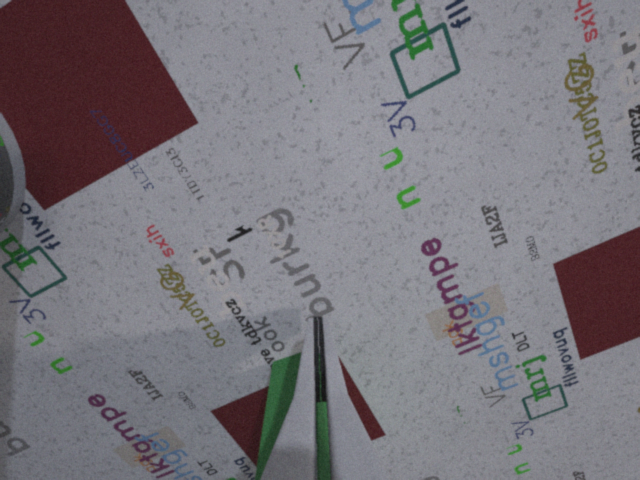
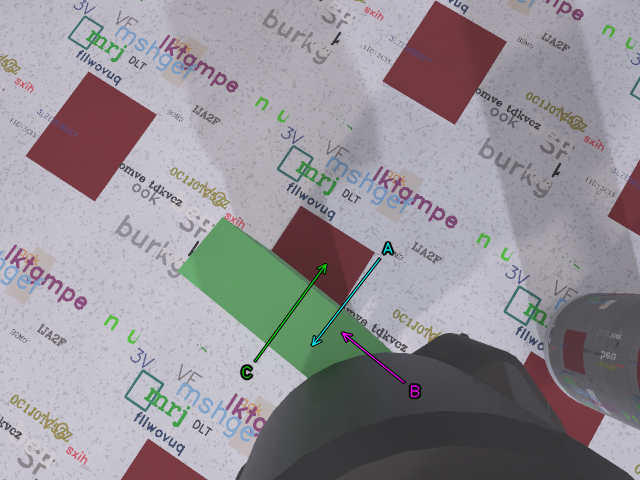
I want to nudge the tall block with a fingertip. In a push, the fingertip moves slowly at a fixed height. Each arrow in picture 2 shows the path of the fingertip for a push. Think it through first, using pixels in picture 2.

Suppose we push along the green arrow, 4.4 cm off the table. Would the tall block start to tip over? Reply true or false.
Center of mass: [297, 302]
Path: [255, 360] to [325, 264]
The push is 4.4 cm up, and the edge of the base is 1.0 cm past the center of mass.
Tipping takes table friction over about 0.2, and most tables have more.
Answer: true
